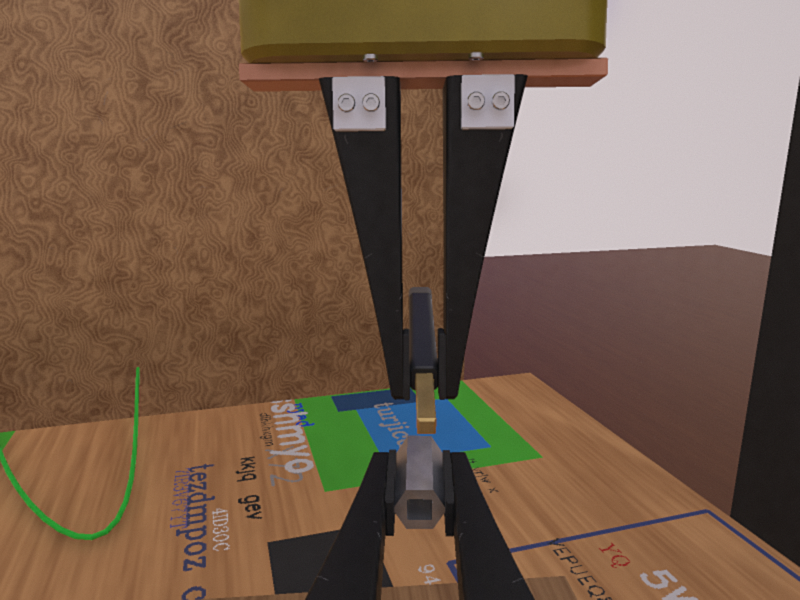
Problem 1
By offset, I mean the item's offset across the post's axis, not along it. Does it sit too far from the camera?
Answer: Yes.
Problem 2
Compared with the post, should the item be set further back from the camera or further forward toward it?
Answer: Further forward
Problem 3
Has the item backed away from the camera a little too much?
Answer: Yes
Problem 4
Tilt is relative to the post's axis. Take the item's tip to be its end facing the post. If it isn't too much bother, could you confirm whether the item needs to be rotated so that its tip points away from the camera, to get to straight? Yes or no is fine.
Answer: No
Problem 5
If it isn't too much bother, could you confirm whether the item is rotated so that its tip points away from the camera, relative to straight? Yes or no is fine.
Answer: Yes
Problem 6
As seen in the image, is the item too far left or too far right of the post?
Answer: Too far left
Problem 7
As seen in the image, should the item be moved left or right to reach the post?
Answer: Right
